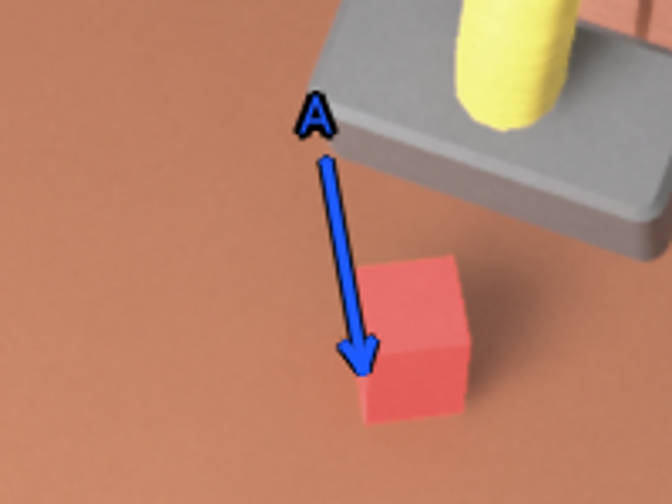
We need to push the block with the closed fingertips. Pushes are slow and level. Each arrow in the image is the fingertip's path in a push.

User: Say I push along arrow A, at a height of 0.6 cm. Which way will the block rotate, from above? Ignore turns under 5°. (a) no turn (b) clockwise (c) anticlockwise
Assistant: c
